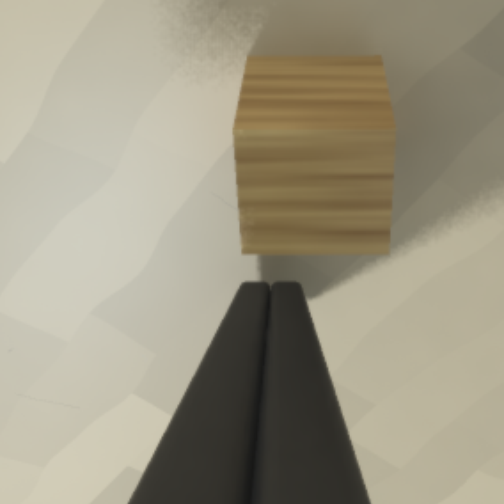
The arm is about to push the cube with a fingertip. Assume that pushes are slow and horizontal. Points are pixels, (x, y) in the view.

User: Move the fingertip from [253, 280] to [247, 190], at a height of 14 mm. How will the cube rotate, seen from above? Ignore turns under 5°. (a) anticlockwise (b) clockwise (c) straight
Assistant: b
